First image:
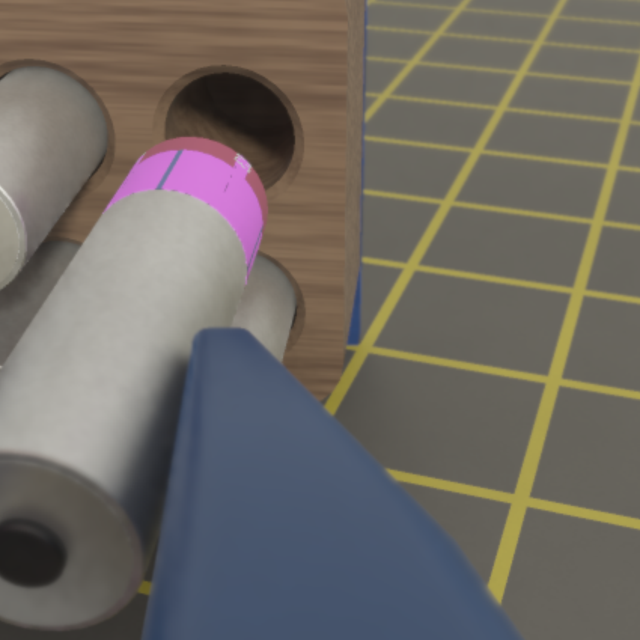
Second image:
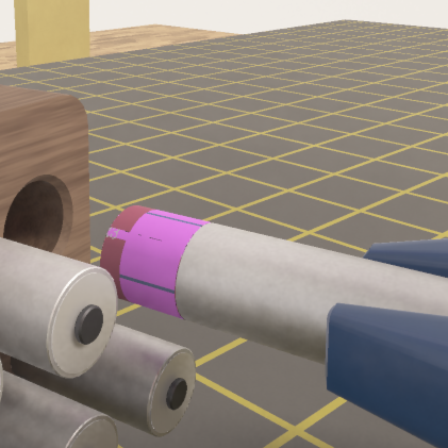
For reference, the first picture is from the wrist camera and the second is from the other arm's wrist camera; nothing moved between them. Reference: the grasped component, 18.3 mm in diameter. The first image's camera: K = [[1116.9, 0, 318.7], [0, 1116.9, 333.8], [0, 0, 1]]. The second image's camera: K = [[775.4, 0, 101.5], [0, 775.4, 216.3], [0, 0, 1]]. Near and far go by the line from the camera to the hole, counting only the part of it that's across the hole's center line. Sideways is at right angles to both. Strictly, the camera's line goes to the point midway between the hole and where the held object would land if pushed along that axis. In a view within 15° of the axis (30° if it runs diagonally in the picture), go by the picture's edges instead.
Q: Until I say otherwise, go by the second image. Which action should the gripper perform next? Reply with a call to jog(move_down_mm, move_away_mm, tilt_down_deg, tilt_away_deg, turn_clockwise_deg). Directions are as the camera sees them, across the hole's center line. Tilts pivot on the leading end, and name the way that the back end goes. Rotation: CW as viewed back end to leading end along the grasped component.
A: jog(-0.1, 0.0, 0, 0, 0)
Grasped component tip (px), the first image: (197, 204)
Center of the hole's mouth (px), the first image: (227, 141)
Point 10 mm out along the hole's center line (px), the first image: (214, 167)
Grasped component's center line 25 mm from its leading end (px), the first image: (150, 298)
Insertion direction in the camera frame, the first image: [0.11, -0.51, 0.86]
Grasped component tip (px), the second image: (126, 251)
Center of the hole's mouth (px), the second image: (39, 226)
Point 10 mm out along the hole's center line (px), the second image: (77, 237)
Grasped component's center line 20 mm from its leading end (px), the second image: (218, 276)
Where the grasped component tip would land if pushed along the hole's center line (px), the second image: (40, 227)
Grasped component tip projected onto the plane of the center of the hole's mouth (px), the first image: (227, 141)
